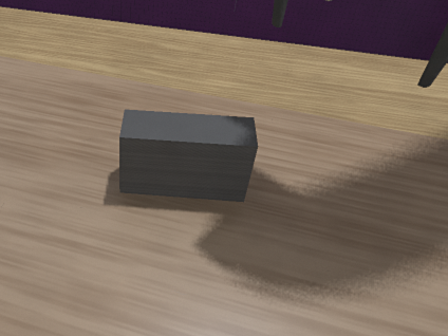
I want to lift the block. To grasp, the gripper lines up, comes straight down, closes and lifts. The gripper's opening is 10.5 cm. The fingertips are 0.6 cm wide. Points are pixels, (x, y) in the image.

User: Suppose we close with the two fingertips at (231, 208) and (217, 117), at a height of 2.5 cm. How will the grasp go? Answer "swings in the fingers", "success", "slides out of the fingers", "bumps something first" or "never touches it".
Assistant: success
